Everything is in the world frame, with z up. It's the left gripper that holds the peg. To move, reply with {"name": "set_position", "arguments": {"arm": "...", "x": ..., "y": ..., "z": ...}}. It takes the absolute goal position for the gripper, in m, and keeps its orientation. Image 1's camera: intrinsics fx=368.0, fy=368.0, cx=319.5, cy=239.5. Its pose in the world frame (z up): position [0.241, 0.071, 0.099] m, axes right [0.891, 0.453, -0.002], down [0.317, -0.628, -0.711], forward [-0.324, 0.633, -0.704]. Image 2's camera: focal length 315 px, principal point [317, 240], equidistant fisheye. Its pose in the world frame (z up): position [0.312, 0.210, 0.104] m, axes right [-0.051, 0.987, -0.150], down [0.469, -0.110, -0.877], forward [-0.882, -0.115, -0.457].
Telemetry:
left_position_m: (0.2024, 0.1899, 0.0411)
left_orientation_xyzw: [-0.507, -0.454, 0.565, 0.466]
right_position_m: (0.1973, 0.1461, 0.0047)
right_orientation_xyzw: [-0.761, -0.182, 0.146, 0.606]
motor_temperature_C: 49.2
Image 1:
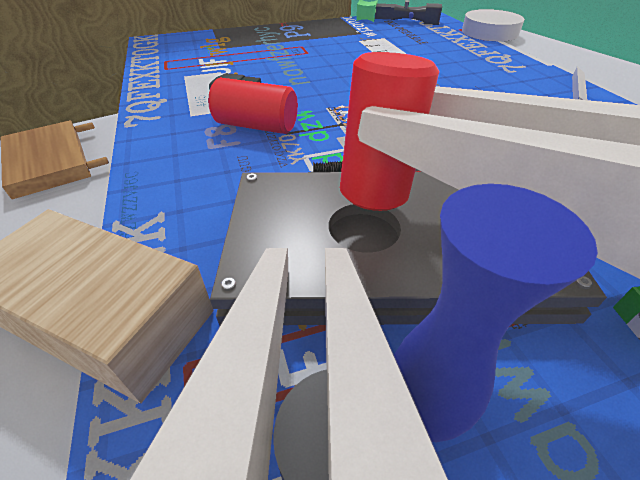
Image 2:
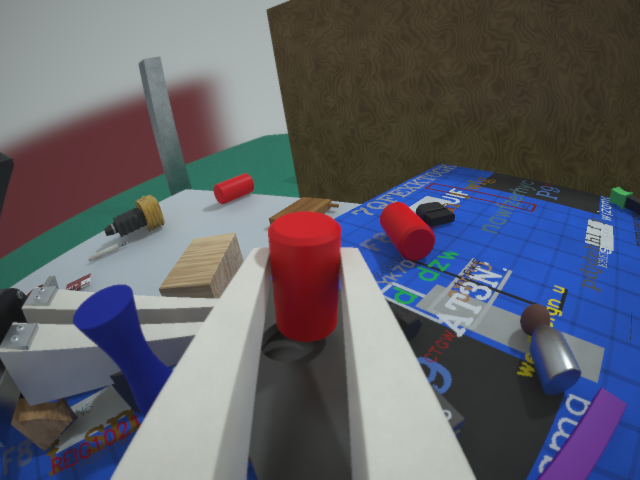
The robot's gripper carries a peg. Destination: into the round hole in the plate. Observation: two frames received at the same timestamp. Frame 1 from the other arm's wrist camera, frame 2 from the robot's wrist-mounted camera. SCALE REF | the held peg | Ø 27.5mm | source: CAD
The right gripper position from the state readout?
(0.1973, 0.1461, 0.0047)

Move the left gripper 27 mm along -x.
{"name": "set_position", "arguments": {"arm": "left", "x": 0.1754, "y": 0.1899, "z": 0.0411}}

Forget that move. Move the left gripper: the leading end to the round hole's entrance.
{"name": "set_position", "arguments": {"arm": "left", "x": 0.2033, "y": 0.1800, "z": 0.0326}}

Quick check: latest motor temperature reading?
49.2 C
